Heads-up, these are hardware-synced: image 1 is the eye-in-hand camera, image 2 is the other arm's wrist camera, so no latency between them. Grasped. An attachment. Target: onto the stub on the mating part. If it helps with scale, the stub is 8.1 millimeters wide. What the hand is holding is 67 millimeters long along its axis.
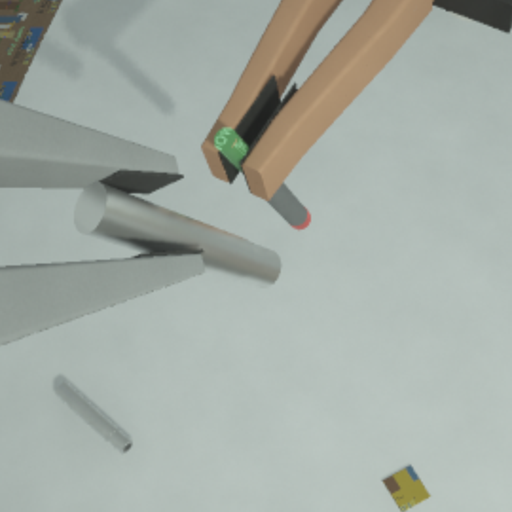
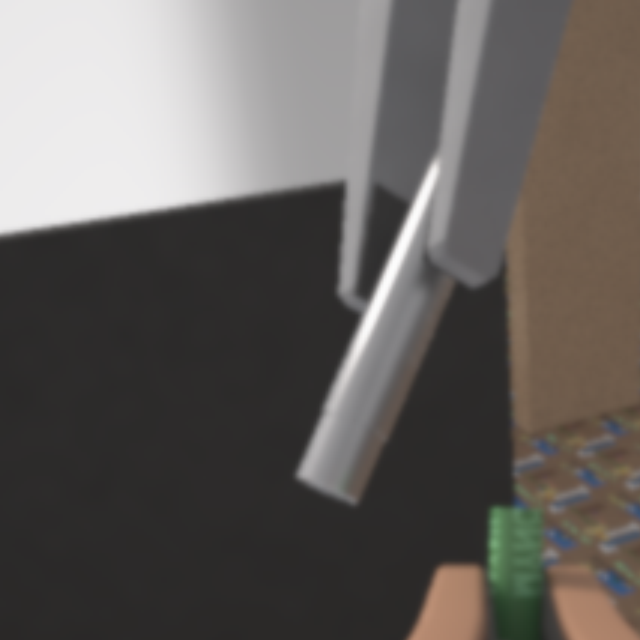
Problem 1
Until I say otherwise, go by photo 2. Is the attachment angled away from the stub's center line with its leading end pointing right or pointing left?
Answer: Left

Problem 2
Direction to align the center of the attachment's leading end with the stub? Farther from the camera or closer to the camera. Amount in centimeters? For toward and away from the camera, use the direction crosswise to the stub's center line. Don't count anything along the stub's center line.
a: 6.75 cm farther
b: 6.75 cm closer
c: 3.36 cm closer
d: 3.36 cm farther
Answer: c

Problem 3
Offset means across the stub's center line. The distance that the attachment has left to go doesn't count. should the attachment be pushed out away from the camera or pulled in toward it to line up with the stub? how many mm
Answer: pulled in toward the camera, 33.6 mm

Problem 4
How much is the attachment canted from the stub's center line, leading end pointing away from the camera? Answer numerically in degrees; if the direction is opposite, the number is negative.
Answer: -6.3
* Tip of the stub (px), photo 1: x=225, y=139
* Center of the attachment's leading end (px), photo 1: x=266, y=269
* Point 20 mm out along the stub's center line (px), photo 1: x=204, y=116
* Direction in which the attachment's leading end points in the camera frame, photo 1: [0.50, 0.26, 0.83]
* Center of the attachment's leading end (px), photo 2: x=326, y=491
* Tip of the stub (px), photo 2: x=517, y=508
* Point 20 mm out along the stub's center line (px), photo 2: x=518, y=377
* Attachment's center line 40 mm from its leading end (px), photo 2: x=410, y=297
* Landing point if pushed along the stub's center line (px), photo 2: x=326, y=504
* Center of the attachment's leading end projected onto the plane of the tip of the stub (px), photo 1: x=268, y=270
